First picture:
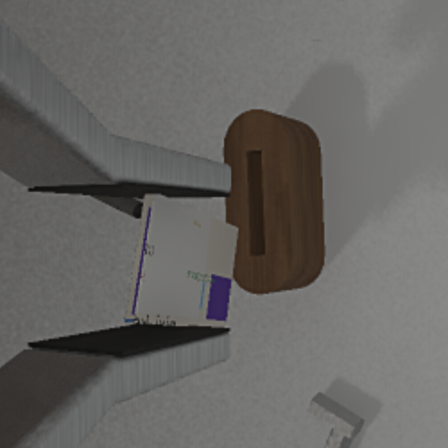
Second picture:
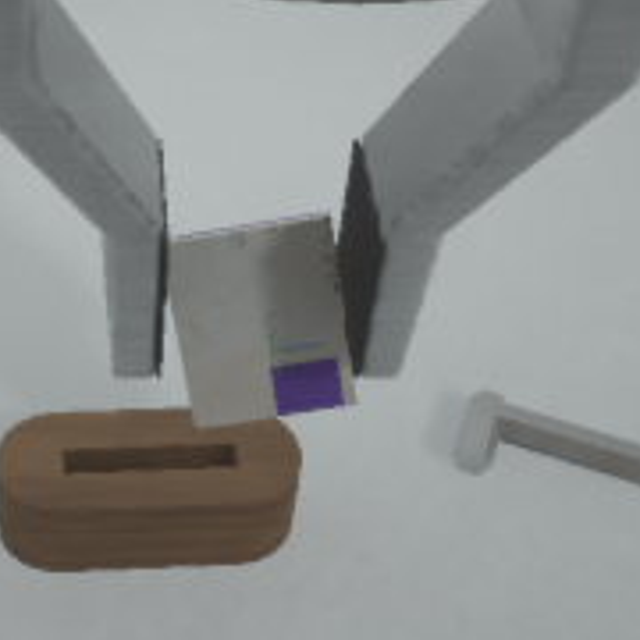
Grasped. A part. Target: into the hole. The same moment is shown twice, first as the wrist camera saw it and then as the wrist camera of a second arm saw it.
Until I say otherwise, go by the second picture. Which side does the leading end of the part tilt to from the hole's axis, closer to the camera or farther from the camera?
closer
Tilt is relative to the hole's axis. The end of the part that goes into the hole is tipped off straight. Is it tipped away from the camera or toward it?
toward
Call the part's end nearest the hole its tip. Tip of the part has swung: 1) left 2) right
2
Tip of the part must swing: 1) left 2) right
1
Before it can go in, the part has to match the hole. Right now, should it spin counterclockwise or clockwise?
counterclockwise
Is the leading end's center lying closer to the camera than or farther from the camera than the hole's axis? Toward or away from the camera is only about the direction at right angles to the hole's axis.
farther
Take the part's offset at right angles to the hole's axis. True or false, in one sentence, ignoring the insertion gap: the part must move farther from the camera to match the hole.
False, it must not move farther from the camera.
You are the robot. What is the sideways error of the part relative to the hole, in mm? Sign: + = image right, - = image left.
+18.0 mm
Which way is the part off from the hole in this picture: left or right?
right
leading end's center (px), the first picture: (228, 277)
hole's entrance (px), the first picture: (255, 202)
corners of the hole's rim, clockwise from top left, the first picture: (245, 151), (260, 149), (264, 254), (249, 255)
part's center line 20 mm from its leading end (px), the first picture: (178, 265)
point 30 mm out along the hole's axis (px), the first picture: (156, 195)
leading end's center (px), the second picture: (275, 413)
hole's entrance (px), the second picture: (150, 458)
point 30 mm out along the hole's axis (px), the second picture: (158, 317)
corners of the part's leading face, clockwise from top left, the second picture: (194, 422), (355, 397), (357, 405), (195, 430)
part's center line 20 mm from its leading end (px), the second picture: (256, 300)
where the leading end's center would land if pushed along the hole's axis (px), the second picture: (269, 456)
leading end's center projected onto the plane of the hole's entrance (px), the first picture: (255, 274)
